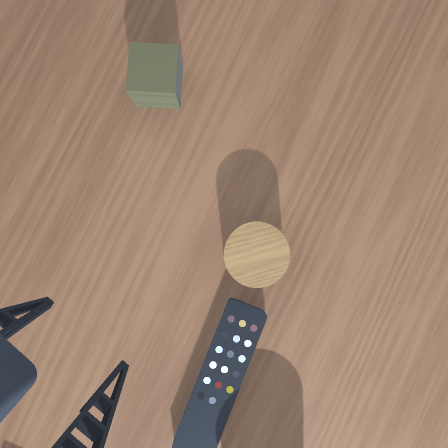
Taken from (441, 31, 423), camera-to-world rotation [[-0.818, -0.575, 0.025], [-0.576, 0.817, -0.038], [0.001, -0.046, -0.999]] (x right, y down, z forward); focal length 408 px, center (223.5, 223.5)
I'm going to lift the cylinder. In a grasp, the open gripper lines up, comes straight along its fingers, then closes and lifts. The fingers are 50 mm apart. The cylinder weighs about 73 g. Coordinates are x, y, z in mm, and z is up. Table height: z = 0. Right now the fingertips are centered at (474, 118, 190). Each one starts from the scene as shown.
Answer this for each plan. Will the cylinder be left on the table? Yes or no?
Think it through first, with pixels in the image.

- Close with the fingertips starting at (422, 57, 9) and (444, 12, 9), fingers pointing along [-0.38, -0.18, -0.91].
Open fingertips: (223, 273) and (231, 224)
Their height above the table: 9 mm
Way in: clear.
The fingers overlap it by 14 mm from their tips.
They meet a corner or a slope.
That's too steep for friction to hold.
Answer: Yes

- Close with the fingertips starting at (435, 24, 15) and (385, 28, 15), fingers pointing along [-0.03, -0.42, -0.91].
Open fingertips: (232, 240) and (271, 272)
Their height above the table: 15 mm
Way in: a finger hits the cylinder at (265, 286).
Answer: Yes
